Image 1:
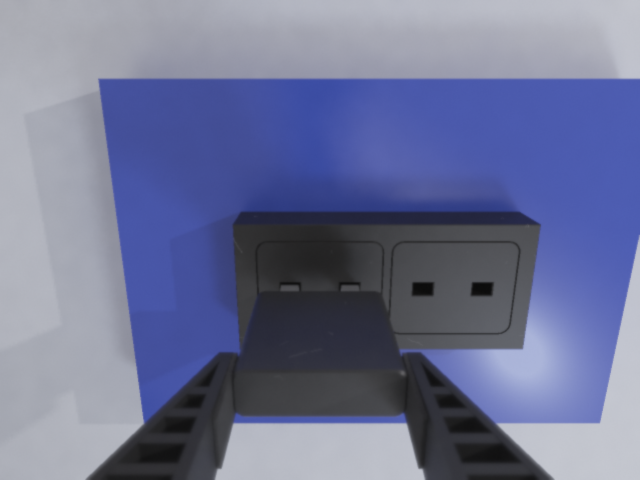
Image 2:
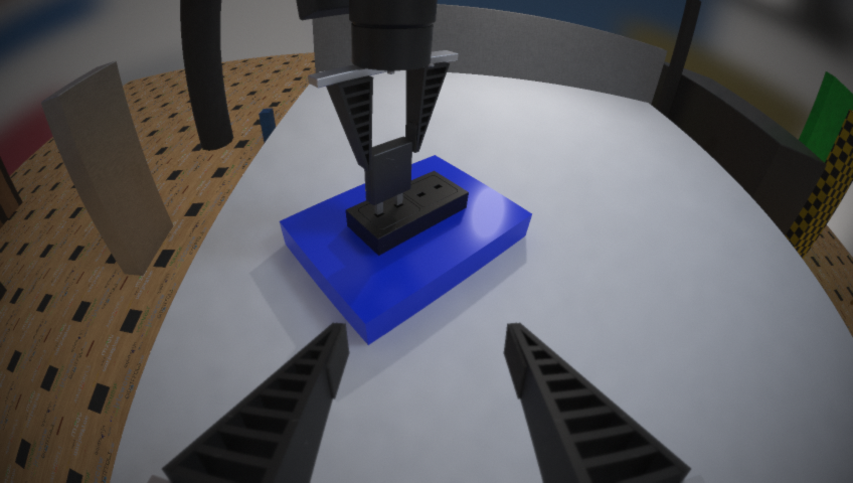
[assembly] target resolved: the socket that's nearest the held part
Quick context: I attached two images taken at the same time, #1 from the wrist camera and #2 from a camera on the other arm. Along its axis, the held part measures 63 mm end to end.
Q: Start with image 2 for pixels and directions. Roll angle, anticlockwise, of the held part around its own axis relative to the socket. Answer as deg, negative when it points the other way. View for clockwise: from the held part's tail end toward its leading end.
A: 0.0
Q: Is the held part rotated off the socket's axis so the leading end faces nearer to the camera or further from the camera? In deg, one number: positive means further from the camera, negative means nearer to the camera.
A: 0.0
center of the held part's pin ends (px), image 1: [319, 289]
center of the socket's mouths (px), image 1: [319, 289]
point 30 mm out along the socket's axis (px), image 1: [319, 327]
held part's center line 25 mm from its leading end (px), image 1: [319, 321]
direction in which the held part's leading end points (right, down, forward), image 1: [0.00, -0.30, 0.95]
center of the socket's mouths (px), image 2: [389, 209]
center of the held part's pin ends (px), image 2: [388, 208]
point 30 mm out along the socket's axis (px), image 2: [388, 181]
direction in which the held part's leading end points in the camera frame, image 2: [-0.06, 0.73, 0.68]
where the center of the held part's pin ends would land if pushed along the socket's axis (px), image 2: [388, 209]
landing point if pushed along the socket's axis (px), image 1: [319, 288]
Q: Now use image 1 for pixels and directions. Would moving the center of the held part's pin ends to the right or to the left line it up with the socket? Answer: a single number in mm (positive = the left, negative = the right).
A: 0.0
